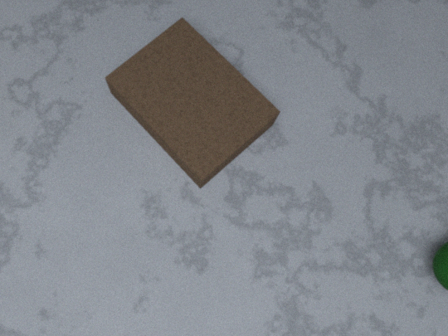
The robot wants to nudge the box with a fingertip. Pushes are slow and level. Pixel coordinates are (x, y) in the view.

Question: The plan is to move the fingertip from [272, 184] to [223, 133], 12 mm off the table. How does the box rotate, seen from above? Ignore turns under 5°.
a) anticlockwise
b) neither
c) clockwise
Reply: b
